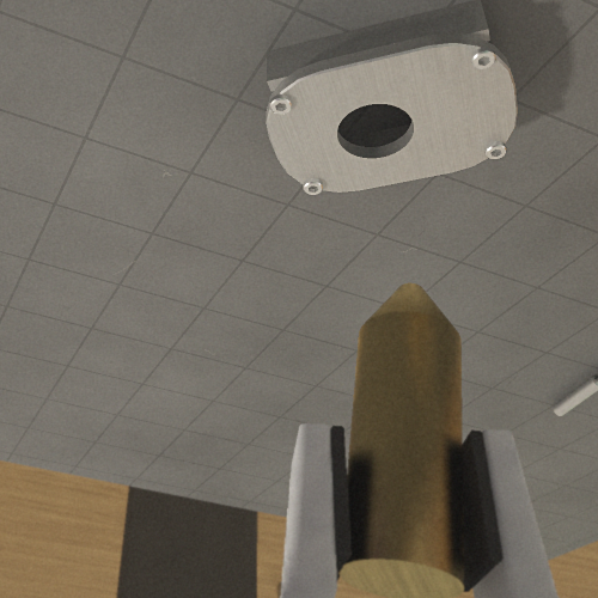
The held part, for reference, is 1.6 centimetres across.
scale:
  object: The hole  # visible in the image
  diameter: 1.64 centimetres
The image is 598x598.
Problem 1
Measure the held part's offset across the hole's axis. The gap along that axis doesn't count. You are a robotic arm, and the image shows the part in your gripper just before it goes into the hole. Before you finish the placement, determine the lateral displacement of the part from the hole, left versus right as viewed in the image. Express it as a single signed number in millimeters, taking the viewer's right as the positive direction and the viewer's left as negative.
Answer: +2.8 mm

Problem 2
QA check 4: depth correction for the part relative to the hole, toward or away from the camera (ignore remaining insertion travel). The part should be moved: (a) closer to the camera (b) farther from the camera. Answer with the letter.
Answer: b

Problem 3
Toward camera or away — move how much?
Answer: 10.0 mm away from the camera.

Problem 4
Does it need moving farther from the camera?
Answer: Yes.

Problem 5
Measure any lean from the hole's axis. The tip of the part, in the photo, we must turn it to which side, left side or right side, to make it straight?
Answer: left

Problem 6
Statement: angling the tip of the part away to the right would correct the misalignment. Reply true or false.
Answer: false

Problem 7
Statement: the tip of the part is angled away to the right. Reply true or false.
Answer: true
